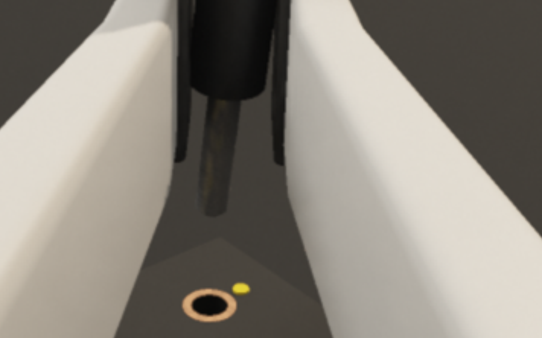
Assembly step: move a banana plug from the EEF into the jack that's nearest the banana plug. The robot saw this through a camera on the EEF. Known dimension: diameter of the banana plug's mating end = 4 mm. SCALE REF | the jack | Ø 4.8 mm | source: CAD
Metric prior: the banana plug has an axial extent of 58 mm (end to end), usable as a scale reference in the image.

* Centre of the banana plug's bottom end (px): (211, 210)
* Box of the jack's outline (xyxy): [190, 294, 228, 316]
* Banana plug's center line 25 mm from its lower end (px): (233, 27)
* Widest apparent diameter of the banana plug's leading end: 23 px
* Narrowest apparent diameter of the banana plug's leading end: 13 px
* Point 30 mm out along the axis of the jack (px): (214, 89)
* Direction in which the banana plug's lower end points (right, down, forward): [-0.11, 0.90, 0.42]
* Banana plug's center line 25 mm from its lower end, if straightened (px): (215, 18)
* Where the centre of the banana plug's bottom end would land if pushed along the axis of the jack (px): (209, 305)
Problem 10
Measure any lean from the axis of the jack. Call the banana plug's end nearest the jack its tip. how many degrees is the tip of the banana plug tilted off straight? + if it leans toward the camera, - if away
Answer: -4.8°
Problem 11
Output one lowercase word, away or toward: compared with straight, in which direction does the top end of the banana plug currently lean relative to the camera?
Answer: toward
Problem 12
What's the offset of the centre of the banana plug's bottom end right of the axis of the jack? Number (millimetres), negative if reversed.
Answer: -0.1
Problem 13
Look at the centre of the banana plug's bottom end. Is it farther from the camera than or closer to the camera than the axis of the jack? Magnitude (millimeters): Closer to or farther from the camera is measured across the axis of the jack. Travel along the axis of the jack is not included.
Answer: Closer, 0.1 mm
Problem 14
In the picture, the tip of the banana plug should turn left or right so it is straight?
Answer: right
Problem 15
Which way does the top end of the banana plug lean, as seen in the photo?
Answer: Right
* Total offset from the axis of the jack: 0.1 mm
